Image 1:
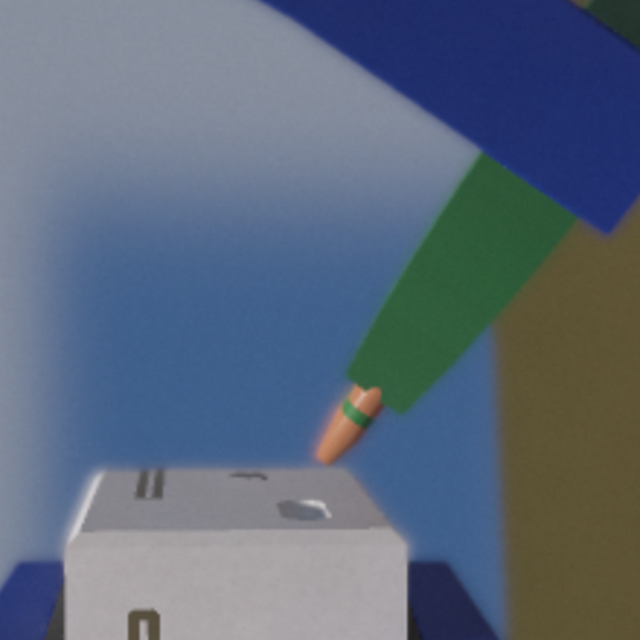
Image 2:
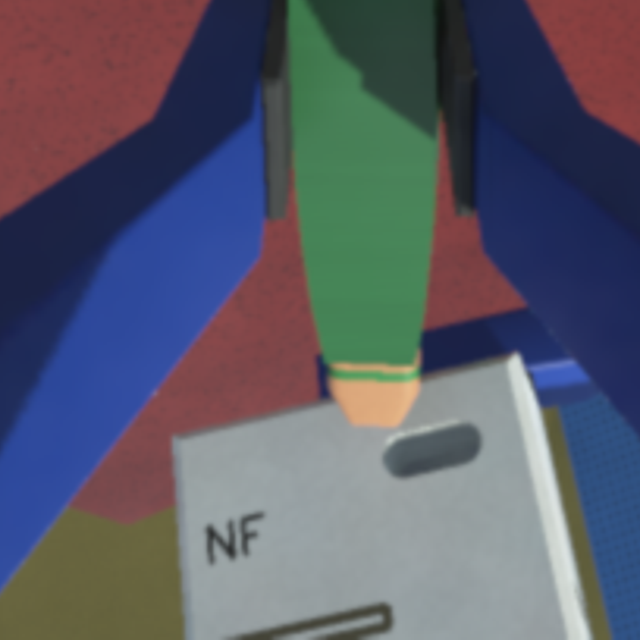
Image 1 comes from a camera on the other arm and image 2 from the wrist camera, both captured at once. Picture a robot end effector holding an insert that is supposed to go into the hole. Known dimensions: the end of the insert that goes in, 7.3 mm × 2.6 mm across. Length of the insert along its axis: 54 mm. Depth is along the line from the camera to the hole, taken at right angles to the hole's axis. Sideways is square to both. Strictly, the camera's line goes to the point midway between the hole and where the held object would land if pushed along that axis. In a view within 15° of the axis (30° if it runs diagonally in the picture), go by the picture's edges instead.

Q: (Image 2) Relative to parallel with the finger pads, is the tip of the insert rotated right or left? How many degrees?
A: 0 deg
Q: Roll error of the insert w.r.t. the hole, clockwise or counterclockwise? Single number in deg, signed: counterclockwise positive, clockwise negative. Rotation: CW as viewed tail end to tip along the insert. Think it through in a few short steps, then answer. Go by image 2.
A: Across its tip, its midline runs from (348, 418) to (400, 420)
Matched to the hole, that would run from (348, 421) to (400, 417)
So it's rolled about 10° clockwise
Final answer: -10
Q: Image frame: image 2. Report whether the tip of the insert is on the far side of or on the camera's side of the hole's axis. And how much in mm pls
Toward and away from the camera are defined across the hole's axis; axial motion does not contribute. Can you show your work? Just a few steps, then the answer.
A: Image 2: tip at (374, 419), hole at (431, 449)
Image 1: tip at (325, 454), hole at (302, 509)
Let g be the gap along the axis, d the offset away from image 2's camera, and s the offset to the right in image 2
s ≈ -2.7 mm
In image 2 it looks 4.3 mm out along the axis: 0.35 g + 0.93 d + 0.03 s = 4.3
In image 1 it looks 4.3 mm out along the axis: 0.98 g + 0.08 d - 0.16 s = 4.3
Solving: g = 3.7 mm, d = 3.3 mm
Final answer: 3.3 mm to the far side
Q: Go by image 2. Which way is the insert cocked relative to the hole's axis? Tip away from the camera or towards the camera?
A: towards
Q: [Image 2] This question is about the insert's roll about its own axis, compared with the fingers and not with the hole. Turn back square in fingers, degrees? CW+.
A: -6°
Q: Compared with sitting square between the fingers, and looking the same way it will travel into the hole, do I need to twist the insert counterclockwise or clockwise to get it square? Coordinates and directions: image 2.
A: counterclockwise
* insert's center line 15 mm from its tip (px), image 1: (441, 298)
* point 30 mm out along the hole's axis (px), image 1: (303, 99)
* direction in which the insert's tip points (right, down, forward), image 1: [-0.54, 0.77, 0.33]
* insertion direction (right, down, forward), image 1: [0.00, 0.99, 0.13]
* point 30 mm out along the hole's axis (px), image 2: (347, 302)
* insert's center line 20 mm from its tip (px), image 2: (370, 196)
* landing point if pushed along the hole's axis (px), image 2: (383, 434)
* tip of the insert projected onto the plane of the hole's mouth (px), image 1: (325, 501)
